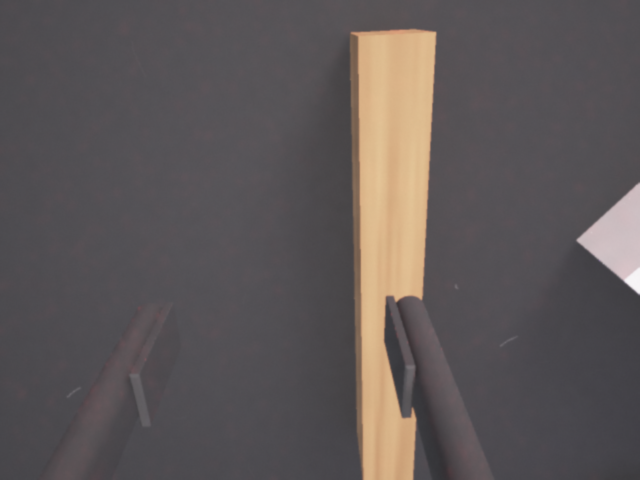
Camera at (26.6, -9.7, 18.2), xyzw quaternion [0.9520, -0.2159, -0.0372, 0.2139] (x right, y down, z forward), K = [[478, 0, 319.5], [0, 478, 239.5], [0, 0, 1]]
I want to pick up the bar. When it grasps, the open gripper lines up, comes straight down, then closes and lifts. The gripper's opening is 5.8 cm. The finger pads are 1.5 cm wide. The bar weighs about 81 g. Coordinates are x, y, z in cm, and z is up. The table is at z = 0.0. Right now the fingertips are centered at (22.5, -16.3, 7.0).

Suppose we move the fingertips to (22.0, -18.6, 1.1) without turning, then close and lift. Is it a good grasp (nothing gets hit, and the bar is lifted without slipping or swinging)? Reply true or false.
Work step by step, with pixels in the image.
Open fingertips: (233, 286) and (373, 282)
Their height above the table: 1.1 cm
Way in: a finger hits the bar at (385, 291).
Answer: false

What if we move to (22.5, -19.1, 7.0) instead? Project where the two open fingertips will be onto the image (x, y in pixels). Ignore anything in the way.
(228, 393) and (419, 387)

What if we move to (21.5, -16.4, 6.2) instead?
(156, 323) and (349, 317)

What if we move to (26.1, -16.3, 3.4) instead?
(295, 223) and (467, 218)

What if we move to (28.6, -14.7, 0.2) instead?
(338, 127) and (492, 123)

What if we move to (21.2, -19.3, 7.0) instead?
(194, 412) and (380, 406)

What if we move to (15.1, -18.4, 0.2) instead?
(100, 332) and (229, 328)

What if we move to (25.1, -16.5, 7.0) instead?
(264, 295) and (475, 289)
